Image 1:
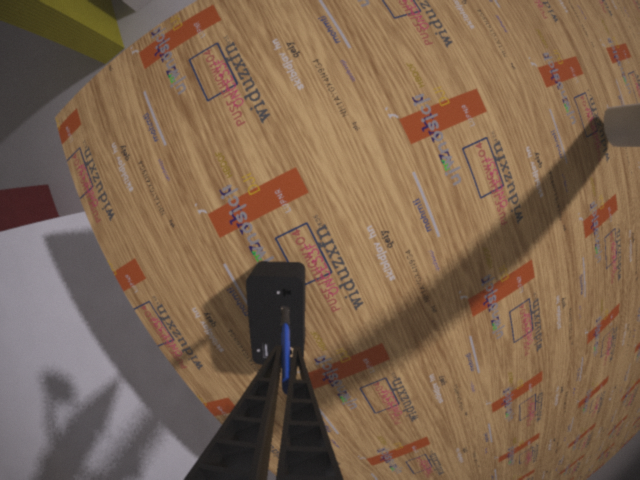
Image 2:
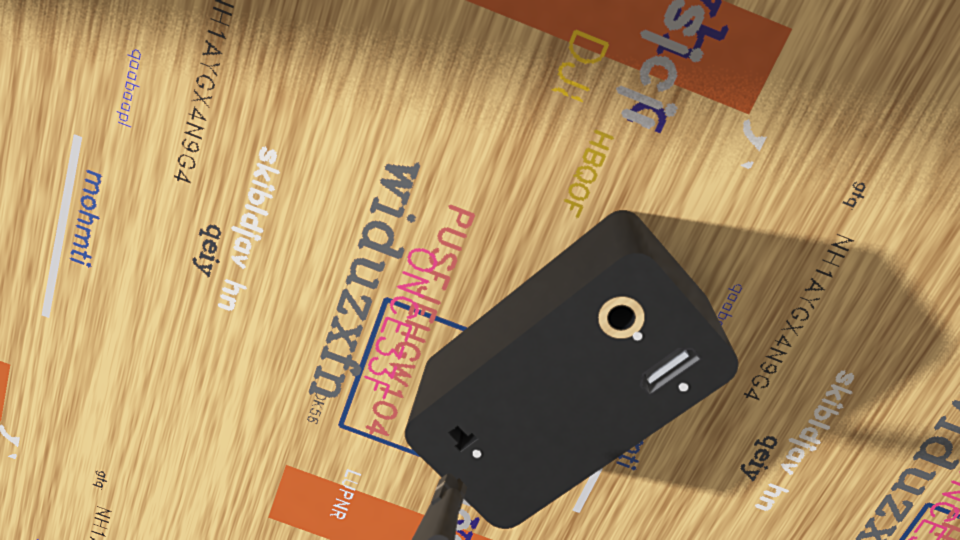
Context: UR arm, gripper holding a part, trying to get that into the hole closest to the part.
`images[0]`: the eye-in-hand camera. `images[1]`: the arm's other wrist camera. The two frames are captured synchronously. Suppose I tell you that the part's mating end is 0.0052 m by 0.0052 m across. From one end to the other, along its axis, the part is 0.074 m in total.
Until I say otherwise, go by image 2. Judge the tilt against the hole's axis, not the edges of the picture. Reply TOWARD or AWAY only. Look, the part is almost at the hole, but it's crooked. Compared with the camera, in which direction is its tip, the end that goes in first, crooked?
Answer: AWAY
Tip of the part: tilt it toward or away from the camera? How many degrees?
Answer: Toward, 4.6°
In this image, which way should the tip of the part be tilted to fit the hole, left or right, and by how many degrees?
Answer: Left, 4.4 degrees
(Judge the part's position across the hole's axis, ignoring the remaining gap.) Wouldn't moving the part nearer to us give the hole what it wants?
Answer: No
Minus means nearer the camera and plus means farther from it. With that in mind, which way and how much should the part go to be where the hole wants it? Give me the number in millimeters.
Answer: +2.0 mm
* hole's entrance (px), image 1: (286, 292)
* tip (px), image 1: (285, 307)
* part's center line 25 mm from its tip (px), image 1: (285, 327)
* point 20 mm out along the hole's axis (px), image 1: (283, 305)
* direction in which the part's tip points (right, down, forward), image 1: [-0.11, -0.21, 0.97]
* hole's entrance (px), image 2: (461, 437)
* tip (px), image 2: (453, 479)
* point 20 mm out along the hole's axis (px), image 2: (451, 485)
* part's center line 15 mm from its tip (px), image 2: (440, 516)
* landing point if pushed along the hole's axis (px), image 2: (462, 430)
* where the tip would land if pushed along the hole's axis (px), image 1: (288, 294)
